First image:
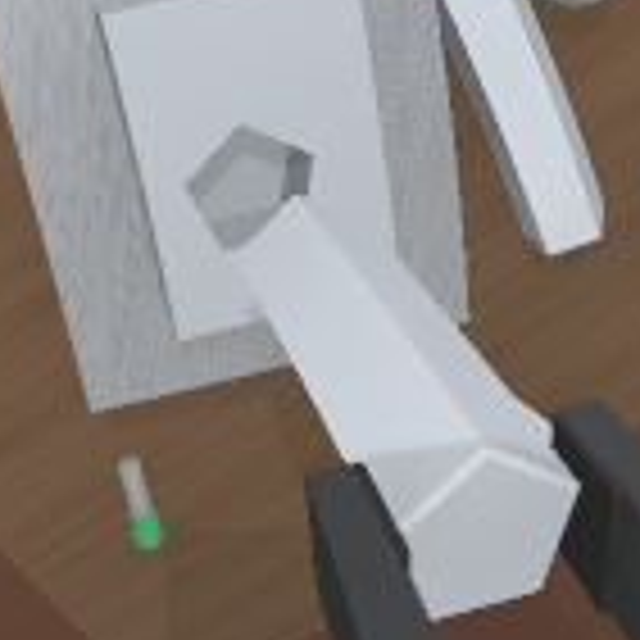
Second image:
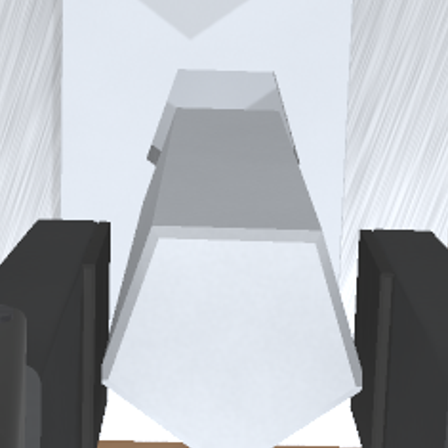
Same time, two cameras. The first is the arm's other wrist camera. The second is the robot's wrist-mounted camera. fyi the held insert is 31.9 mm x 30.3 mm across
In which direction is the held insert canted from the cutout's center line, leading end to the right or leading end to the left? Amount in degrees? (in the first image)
0°
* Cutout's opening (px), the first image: (253, 190)
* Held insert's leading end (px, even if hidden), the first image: (304, 260)
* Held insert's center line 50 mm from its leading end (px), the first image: (375, 365)
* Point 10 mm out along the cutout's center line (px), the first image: (262, 202)
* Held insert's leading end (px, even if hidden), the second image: (225, 177)
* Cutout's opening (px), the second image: (224, 136)
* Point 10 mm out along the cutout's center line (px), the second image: (224, 143)
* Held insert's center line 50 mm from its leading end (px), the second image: (228, 236)
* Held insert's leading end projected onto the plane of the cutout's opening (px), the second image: (223, 137)
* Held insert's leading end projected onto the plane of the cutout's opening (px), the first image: (253, 189)
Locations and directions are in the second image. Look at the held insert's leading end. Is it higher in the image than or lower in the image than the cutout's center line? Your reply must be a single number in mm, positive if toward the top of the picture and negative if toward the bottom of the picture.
-0.3
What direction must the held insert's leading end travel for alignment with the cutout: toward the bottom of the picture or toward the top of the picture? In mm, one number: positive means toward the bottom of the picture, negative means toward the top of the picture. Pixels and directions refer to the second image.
-0.3
